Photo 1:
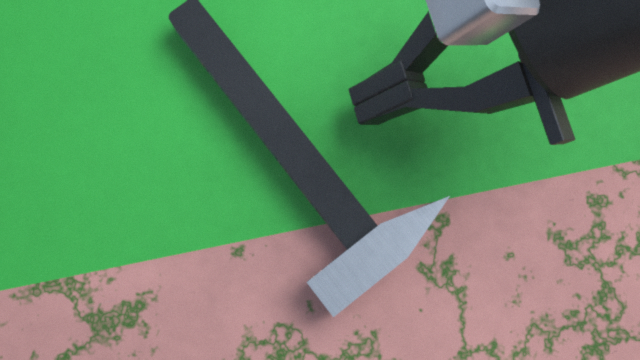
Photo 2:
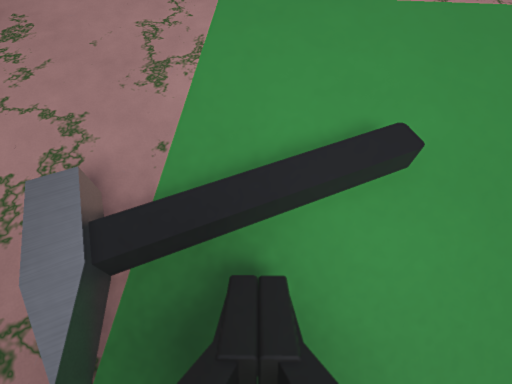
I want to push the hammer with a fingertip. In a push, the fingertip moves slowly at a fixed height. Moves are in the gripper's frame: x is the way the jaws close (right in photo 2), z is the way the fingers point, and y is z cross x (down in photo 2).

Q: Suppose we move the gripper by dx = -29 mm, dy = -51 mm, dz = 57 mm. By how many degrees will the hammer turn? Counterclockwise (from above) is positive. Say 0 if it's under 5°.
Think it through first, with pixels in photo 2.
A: The push goes from (257, 297) to (202, 139).
In photo 2, it goes mostly up.
The center of mass is at (95, 242).
The push's line passes right of the center of mass.
Pushing up, right of the center of mass, turns it counterclockwise.
Answer: 44

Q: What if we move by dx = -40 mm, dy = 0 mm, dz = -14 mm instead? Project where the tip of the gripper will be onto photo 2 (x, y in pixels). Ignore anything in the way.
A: (130, 324)

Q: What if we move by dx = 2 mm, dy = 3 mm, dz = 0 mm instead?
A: (263, 304)
